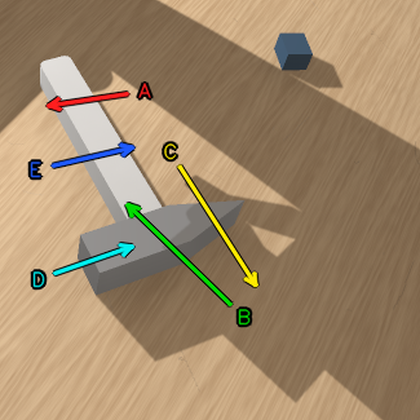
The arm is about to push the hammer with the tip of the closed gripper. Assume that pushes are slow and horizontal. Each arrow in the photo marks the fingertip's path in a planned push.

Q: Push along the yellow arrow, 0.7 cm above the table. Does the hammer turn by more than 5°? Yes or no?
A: Yes

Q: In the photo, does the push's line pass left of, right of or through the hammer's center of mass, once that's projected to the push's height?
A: Right of it

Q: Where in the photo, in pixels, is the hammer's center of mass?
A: (145, 233)

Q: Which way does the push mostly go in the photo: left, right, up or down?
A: down
